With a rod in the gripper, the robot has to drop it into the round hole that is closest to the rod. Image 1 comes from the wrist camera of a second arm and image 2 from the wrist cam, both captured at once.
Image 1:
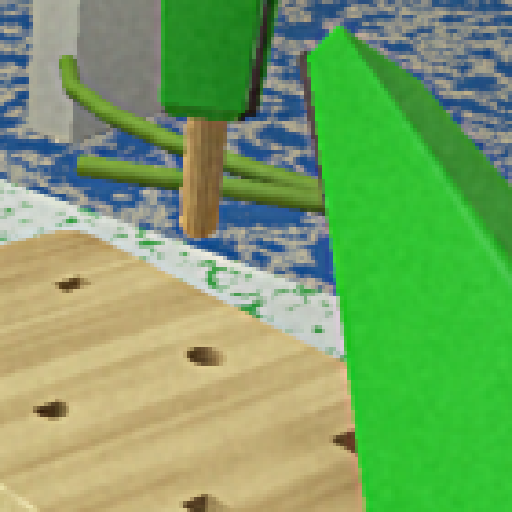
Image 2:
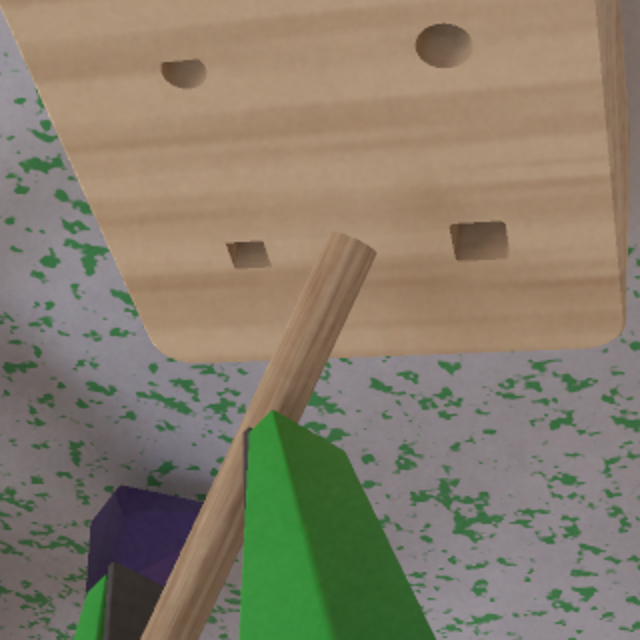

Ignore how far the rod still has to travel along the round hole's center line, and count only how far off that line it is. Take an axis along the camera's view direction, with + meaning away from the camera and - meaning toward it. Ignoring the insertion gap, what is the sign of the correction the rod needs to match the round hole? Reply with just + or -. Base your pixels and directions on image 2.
-
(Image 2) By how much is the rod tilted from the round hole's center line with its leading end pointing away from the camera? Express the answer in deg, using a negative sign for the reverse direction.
-30
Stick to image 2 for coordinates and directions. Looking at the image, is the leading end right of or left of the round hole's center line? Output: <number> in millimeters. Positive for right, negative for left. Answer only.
-6.1
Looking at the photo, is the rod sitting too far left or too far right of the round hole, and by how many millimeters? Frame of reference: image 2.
Too far left, 6.1 mm
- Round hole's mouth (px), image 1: [206, 356]
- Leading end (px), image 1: [199, 222]
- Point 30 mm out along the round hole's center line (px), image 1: [228, 142]
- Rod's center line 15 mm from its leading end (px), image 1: [204, 149]
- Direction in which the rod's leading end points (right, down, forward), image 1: [0.03, 0.52, 0.85]
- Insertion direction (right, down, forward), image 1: [-0.05, 0.91, 0.42]
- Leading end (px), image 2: [353, 243]
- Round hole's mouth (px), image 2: [444, 46]
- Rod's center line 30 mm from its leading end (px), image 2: [215, 540]
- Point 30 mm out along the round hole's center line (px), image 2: [417, 282]
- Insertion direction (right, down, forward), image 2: [0.15, -0.82, 0.55]
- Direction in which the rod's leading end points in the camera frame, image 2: [0.42, -0.91, 0.04]
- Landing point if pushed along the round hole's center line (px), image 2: [377, 78]
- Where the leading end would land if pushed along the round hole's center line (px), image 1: [183, 379]
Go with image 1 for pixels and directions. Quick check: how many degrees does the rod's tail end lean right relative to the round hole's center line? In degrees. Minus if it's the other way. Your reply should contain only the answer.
0
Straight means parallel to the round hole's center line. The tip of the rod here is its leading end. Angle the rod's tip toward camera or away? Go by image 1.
toward
